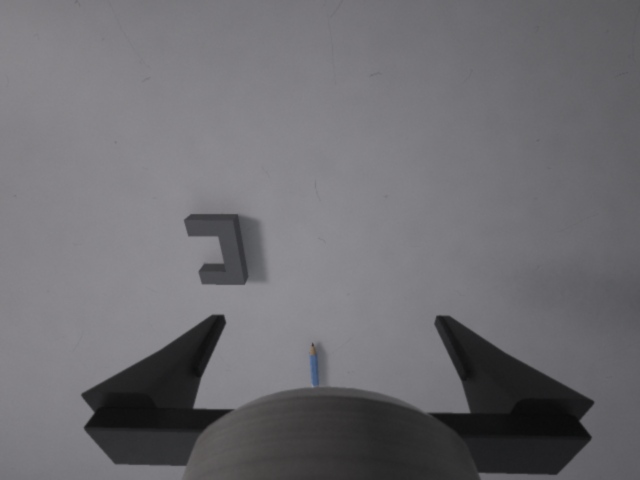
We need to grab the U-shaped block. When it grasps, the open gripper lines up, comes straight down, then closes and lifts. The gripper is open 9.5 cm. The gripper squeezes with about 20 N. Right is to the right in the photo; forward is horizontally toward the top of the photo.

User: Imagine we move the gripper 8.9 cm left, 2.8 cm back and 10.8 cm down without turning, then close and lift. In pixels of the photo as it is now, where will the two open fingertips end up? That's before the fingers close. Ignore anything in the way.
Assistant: (175, 248) and (280, 248)

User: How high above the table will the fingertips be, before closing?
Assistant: 2.0 cm

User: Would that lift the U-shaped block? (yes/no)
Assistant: no

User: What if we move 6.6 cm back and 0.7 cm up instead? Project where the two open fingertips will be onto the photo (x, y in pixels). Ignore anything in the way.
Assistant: (242, 414) and (413, 417)

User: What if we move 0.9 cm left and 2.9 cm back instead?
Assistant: (217, 359) and (403, 361)

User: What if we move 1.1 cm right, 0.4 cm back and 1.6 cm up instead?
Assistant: (241, 355) and (476, 357)

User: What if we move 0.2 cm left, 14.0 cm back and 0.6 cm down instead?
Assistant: (259, 449) and (387, 452)
